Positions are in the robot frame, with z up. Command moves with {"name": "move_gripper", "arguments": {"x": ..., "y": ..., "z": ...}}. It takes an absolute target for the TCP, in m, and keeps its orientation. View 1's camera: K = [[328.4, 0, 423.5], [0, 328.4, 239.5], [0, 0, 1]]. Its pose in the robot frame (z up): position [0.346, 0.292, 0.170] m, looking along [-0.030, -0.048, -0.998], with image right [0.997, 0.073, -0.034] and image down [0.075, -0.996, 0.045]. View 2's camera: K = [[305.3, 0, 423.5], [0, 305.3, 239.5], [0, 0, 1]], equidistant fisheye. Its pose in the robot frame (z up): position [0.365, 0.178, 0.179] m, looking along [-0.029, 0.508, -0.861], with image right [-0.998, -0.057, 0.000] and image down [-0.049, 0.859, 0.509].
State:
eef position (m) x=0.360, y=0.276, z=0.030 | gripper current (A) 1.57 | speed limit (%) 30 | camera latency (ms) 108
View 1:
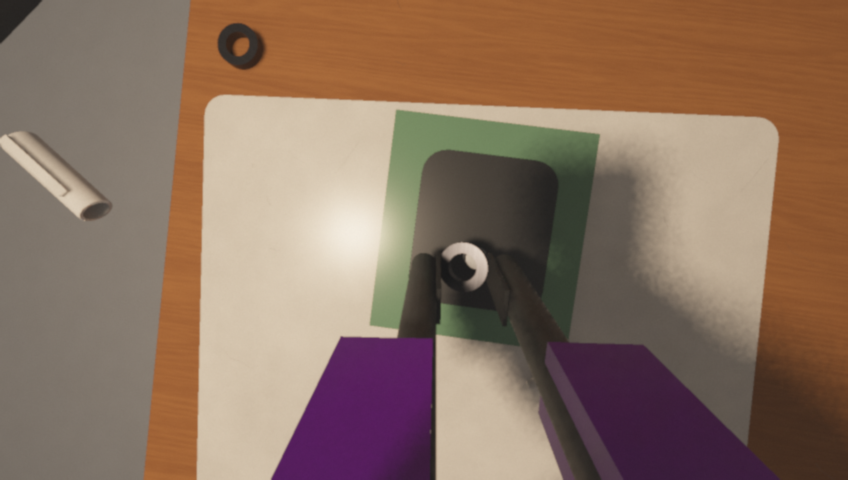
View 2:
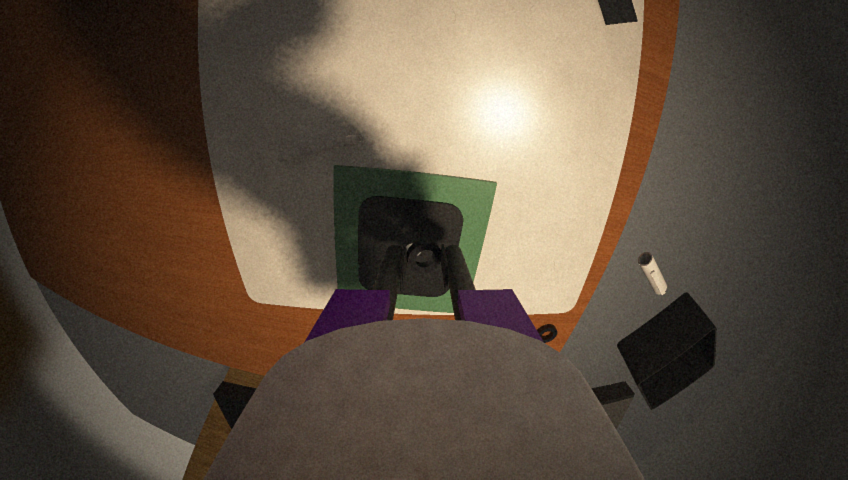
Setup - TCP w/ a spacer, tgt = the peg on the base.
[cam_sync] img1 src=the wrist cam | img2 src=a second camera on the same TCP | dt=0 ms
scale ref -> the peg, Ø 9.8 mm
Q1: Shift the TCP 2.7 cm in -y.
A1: {"name": "move_gripper", "arguments": {"x": 0.360, "y": 0.249, "z": 0.030}}

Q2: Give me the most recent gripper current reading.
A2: 1.57 A
